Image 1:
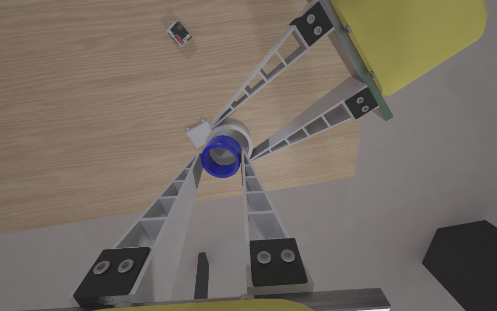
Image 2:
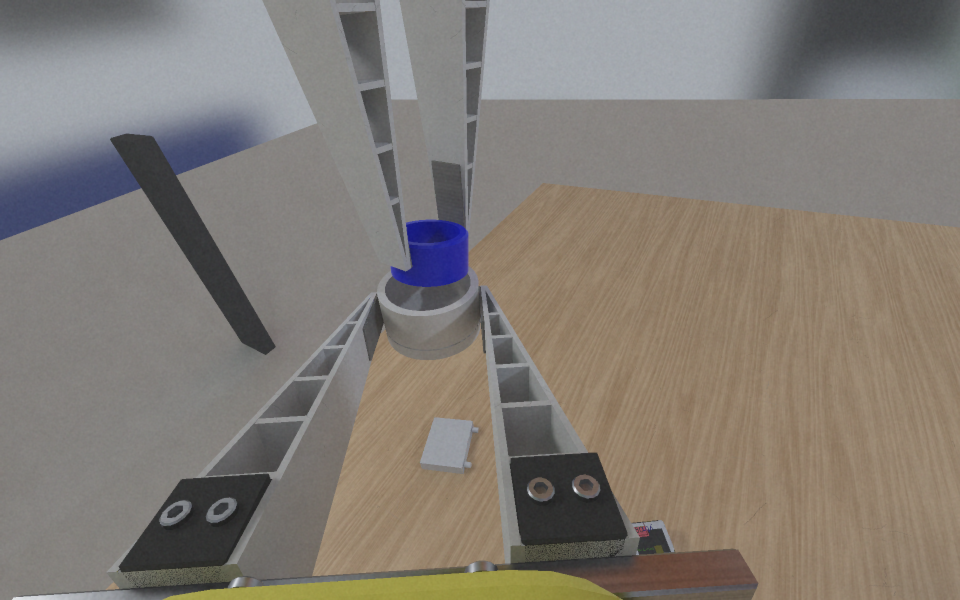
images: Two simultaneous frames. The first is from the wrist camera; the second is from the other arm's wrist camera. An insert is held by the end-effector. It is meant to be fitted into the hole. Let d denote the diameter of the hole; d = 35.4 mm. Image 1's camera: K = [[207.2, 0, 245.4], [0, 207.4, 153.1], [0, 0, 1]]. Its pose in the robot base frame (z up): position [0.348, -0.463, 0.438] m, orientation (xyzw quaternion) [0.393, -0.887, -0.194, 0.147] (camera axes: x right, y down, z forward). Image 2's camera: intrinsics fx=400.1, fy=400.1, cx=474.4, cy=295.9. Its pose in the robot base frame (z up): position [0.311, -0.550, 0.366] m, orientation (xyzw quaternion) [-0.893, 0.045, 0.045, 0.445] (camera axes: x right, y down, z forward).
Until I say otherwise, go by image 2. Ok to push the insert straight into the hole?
No. Swing the insert's tail end 5 deg left and 7 deg towards the camera, pivoting on its leading end. Move the insert 2 mm left and 5 mm towards the camera. Then push it straight in.
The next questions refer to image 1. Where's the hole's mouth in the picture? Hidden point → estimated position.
(229, 148)
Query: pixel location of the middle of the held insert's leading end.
(223, 152)
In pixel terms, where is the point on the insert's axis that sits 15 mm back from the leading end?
(220, 160)
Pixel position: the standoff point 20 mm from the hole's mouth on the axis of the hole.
(228, 157)
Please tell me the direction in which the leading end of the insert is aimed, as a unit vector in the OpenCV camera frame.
[0.09, -0.45, 0.89]
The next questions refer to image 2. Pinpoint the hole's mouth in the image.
(427, 284)
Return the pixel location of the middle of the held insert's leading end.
(430, 269)
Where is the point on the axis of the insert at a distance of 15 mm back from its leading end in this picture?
(428, 235)
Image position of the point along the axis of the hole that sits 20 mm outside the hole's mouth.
(421, 241)
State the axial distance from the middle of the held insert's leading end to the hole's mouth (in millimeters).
4 mm
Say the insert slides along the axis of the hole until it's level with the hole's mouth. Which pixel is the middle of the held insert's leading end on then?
(431, 277)
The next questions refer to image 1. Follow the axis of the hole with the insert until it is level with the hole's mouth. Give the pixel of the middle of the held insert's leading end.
(224, 150)
